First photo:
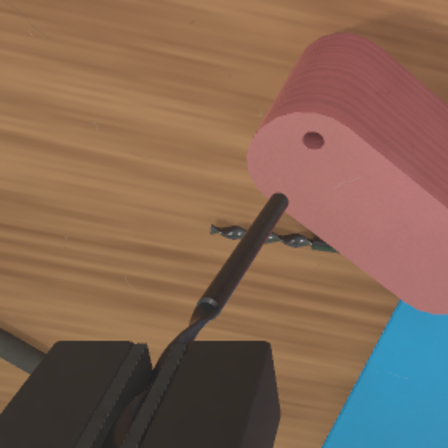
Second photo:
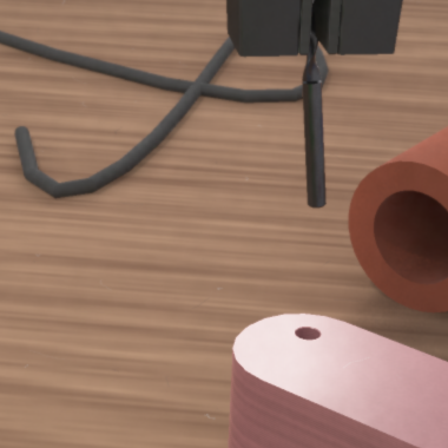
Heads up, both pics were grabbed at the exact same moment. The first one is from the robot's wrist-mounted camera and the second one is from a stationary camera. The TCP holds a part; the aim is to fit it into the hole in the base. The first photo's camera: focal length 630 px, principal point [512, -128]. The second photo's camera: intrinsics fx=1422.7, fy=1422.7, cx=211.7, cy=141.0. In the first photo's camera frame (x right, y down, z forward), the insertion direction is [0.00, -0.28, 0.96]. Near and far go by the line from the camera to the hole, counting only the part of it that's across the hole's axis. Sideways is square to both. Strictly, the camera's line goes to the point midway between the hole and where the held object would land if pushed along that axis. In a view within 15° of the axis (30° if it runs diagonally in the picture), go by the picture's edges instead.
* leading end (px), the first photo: [280, 200]
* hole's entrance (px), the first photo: [313, 141]
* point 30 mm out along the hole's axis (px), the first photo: [256, 270]
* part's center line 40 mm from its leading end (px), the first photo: [118, 443]
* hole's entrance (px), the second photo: [307, 333]
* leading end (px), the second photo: [316, 205]
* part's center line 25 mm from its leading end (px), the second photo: [311, 67]
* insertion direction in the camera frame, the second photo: [-0.04, 0.92, 0.38]
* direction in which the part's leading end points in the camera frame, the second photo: [0.06, 0.96, 0.26]
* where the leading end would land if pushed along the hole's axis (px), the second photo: [309, 315]
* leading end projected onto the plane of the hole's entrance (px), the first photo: [318, 115]
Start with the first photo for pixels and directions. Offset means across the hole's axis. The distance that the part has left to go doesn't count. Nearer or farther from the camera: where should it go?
farther
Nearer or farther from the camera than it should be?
nearer
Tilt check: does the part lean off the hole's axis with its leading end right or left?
right
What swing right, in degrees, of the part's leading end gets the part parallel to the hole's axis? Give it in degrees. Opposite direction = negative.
-7
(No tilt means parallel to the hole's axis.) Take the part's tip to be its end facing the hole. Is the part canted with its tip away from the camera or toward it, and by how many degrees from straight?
Tip away from the camera, 6°
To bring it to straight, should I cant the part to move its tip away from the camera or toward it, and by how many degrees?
Tip toward the camera, 6°
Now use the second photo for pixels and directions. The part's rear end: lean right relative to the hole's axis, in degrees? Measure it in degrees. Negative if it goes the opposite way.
-6
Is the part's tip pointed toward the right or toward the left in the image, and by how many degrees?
Toward the right, 6°
